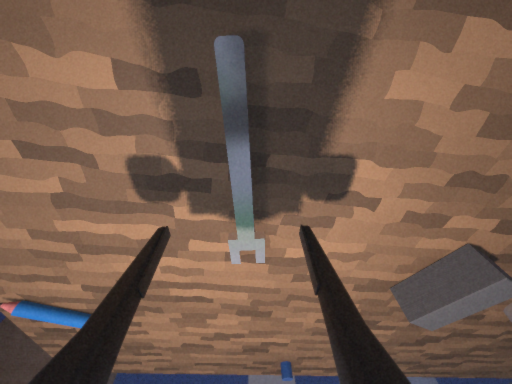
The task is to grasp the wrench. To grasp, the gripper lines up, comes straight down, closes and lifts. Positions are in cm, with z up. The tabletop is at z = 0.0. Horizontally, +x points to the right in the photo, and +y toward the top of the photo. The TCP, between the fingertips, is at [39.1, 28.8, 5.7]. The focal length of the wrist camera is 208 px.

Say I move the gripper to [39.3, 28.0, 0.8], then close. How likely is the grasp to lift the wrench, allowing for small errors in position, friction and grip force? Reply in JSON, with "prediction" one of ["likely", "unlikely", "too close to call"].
{"prediction": "too close to call"}

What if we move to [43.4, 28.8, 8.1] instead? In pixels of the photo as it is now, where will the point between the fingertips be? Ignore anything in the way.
[316, 262]

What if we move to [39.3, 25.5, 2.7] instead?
[241, 232]

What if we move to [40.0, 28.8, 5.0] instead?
[249, 221]

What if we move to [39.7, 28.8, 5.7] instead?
[245, 229]

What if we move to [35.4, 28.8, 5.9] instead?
[173, 232]

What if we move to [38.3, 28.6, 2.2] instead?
[226, 199]

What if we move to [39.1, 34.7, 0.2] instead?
[234, 107]

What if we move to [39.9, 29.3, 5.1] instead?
[248, 217]
